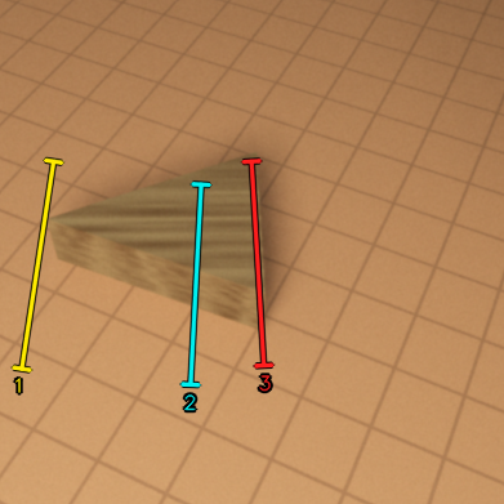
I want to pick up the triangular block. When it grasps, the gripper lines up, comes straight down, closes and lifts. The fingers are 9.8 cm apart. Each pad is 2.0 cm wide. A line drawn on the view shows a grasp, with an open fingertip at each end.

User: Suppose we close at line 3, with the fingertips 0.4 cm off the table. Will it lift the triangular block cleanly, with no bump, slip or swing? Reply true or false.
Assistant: true
